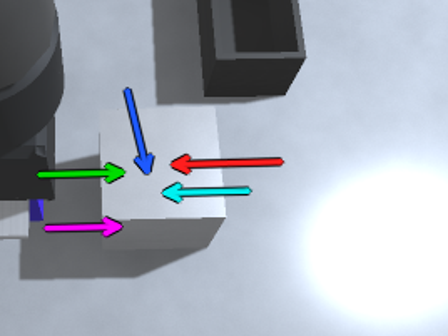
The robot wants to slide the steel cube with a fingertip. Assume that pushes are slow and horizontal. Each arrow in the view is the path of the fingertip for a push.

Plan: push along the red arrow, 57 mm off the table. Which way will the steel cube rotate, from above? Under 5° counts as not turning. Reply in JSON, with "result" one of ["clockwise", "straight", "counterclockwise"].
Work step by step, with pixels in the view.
The push goes from (280, 161) to (174, 164).
In the view, it goes mostly left.
The center of mass is at (155, 181). Projected to the push's height, it's at (159, 165).
The push's line passes through the center of mass.
Pushing left, through the center of mass, slides it with almost no turn.
Answer: {"result": "straight"}
